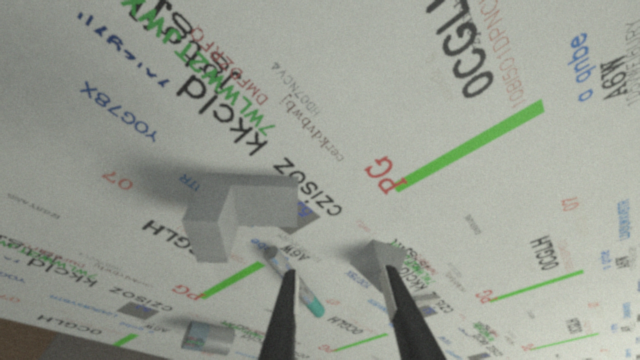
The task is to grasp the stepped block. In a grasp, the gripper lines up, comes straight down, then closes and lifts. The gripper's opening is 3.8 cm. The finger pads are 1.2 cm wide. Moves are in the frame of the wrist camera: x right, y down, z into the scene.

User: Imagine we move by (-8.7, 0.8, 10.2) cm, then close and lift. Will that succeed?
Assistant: No.

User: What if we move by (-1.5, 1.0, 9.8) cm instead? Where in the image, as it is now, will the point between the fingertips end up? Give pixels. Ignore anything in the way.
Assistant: (313, 241)

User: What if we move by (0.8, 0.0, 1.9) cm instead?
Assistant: (351, 259)

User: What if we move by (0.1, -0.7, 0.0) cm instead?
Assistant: (341, 257)

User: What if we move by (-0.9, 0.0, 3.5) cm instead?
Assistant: (319, 251)

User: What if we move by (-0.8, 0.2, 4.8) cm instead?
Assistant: (321, 247)

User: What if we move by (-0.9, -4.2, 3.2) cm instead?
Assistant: (320, 180)

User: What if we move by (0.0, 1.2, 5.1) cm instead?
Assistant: (333, 262)

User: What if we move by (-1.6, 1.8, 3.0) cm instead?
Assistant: (307, 284)
